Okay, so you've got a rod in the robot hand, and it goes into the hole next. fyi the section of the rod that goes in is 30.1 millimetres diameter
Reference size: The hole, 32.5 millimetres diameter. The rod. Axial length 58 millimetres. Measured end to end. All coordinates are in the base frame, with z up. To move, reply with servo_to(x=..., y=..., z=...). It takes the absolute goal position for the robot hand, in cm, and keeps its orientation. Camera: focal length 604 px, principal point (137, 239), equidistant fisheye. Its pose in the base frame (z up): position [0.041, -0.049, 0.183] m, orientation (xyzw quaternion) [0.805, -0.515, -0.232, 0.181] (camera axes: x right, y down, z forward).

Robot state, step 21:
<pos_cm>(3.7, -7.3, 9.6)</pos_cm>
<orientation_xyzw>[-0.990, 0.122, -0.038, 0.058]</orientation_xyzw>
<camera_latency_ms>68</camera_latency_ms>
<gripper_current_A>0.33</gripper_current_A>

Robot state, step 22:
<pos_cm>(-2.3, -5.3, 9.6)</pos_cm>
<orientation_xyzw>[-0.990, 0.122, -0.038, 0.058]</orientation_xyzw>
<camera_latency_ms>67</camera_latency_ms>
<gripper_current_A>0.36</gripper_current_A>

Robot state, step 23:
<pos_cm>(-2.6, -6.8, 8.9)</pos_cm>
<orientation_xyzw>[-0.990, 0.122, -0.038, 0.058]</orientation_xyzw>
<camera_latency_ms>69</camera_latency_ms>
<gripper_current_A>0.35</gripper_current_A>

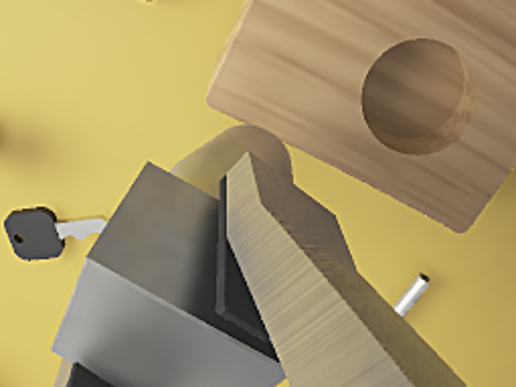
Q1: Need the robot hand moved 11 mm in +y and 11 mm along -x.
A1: servo_to(x=-3.7, y=-5.7, z=8.9)
